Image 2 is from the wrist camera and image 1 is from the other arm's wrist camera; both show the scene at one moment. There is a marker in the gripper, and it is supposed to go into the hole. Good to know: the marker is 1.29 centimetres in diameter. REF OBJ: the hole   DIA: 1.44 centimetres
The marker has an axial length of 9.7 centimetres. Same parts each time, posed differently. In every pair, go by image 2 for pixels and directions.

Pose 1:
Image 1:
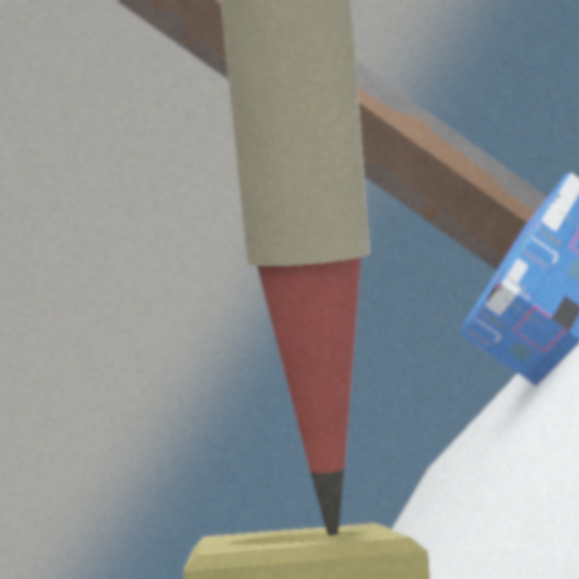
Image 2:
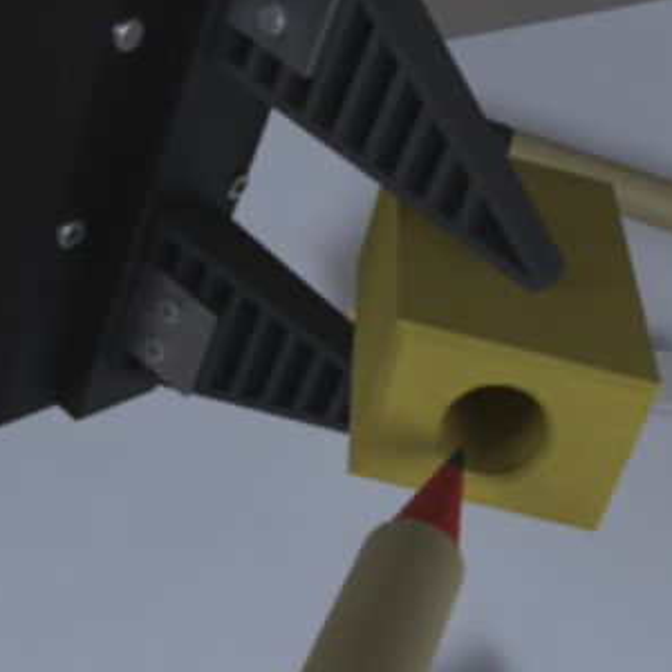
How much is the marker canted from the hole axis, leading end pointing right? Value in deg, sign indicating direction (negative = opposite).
12
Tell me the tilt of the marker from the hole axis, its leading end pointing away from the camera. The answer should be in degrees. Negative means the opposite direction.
7
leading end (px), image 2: (460, 452)
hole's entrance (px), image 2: (493, 434)

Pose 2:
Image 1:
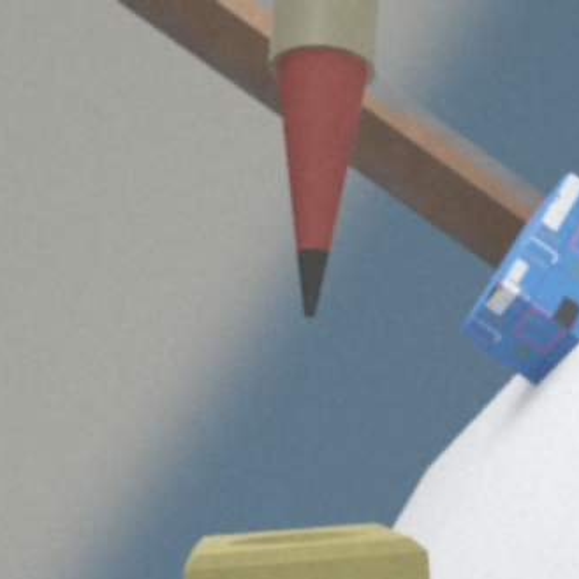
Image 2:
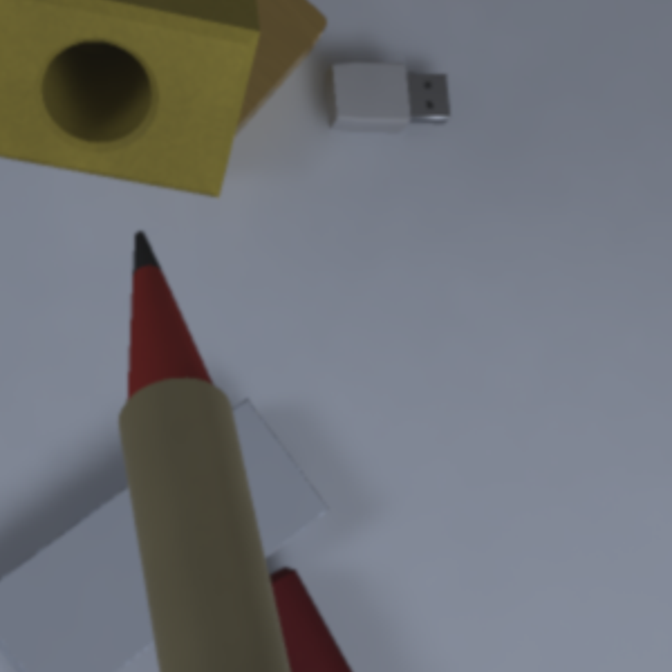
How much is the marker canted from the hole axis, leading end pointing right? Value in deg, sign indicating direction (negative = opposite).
-8
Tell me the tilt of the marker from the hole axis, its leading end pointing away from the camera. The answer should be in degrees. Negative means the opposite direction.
-9
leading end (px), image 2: (139, 235)
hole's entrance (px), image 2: (96, 96)

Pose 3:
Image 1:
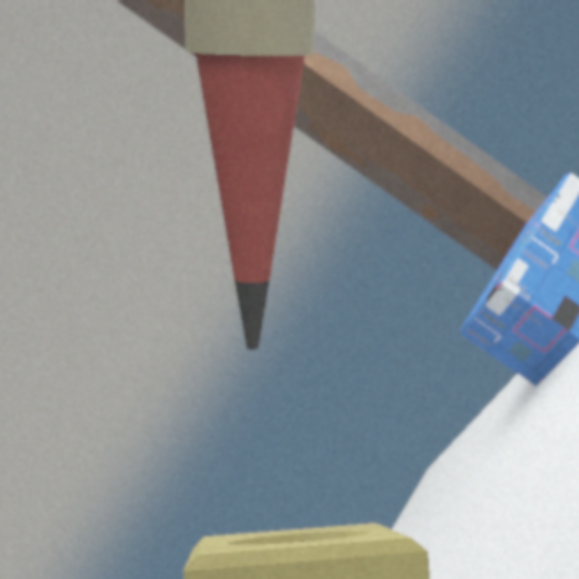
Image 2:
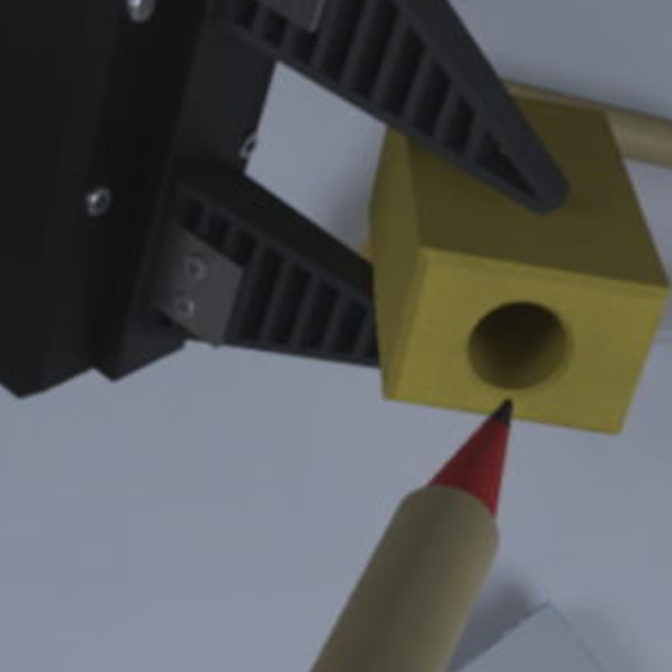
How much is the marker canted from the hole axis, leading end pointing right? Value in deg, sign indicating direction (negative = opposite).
19
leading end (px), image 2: (508, 402)
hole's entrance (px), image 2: (517, 350)

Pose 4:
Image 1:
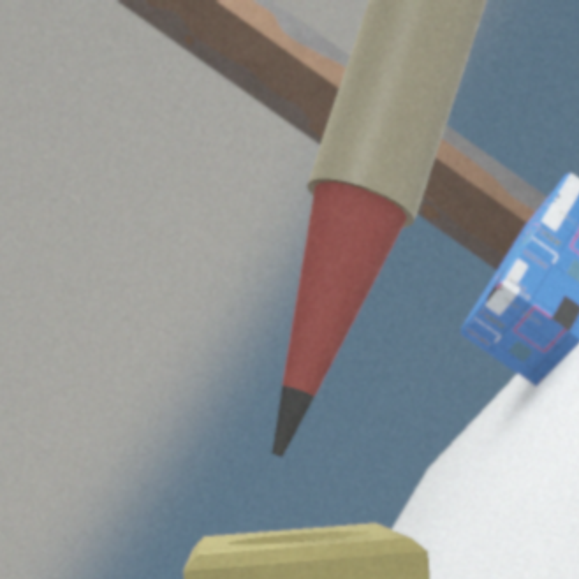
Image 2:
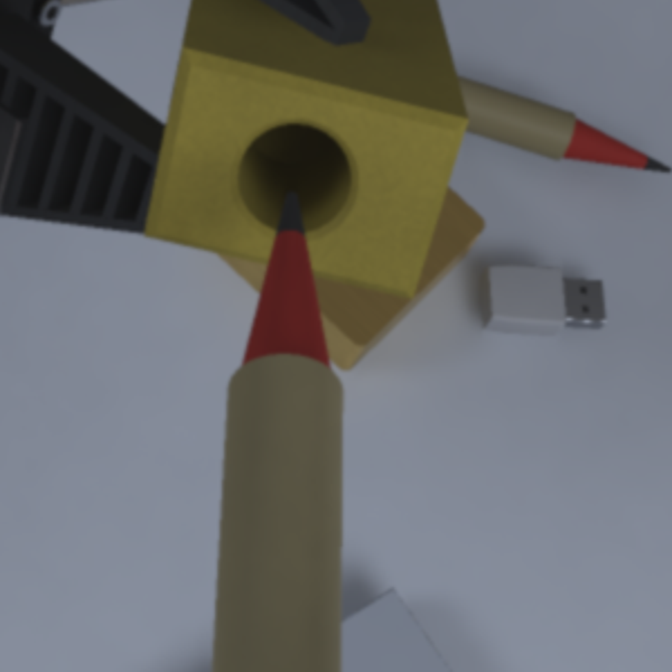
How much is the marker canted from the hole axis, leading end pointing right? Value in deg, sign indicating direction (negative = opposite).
1
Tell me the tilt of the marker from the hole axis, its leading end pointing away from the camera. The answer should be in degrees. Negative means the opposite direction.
-23
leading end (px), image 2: (291, 195)
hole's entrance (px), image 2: (294, 182)

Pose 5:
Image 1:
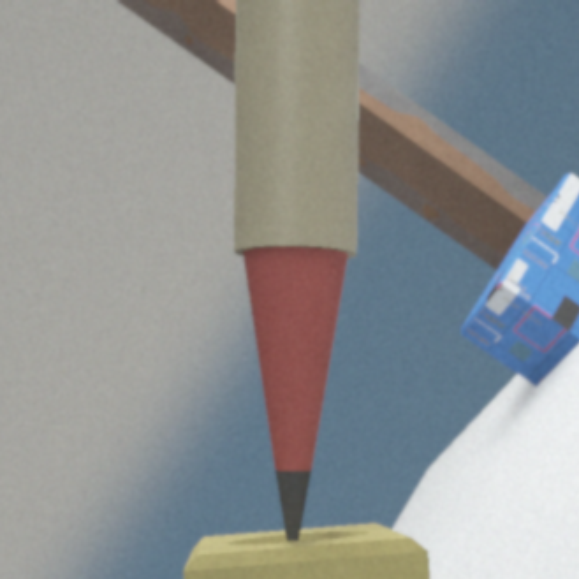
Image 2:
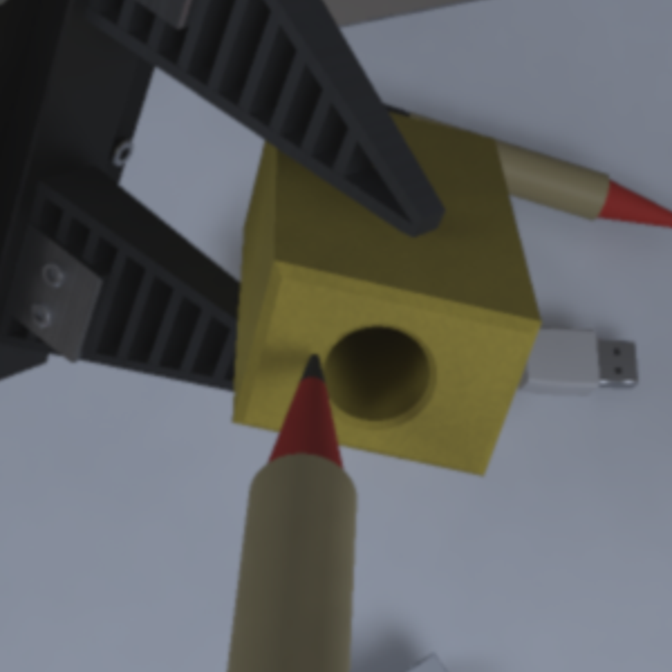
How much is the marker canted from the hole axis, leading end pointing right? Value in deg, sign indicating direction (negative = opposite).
3
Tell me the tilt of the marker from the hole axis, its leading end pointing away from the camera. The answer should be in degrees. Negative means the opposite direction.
-4
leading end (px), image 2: (314, 357)
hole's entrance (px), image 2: (376, 377)
